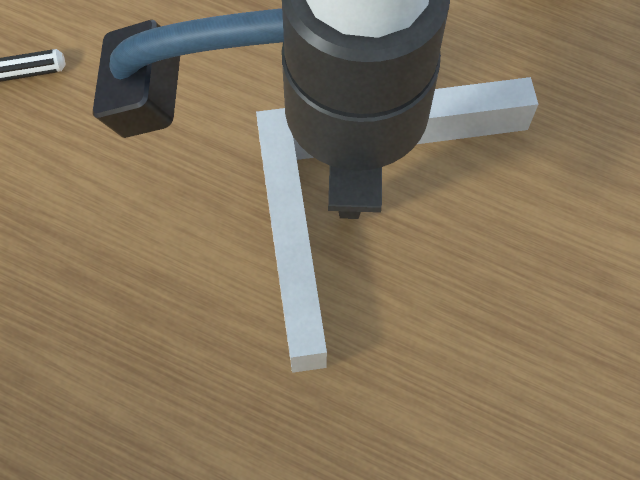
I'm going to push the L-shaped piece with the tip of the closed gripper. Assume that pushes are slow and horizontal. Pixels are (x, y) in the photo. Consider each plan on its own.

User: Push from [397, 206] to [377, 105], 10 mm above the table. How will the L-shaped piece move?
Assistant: It slides, and turns counterclockwise by about 10° (seen from above).

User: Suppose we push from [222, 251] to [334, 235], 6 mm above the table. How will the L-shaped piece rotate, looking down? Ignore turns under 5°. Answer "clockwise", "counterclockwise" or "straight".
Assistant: counterclockwise

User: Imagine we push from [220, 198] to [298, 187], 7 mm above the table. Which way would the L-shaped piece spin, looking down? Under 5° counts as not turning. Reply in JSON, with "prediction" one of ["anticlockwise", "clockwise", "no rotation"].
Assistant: {"prediction": "no rotation"}

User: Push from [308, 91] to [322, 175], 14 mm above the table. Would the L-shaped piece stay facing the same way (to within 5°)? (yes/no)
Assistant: no

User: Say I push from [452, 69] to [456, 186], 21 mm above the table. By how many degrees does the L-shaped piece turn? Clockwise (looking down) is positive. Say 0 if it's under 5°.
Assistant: 31

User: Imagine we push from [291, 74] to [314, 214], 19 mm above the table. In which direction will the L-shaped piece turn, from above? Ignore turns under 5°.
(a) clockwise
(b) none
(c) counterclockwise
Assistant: c

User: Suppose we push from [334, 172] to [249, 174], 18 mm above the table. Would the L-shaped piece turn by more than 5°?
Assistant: No

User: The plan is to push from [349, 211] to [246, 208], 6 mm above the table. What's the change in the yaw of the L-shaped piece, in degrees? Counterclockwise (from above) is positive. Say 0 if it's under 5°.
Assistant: -11

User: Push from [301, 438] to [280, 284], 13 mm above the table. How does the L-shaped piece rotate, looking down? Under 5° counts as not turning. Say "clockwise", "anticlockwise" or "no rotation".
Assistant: clockwise

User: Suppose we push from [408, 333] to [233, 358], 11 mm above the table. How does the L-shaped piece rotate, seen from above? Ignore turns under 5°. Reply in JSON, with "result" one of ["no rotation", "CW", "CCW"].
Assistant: {"result": "CW"}

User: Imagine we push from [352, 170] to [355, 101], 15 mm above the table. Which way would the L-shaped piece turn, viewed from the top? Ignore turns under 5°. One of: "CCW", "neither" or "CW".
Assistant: neither
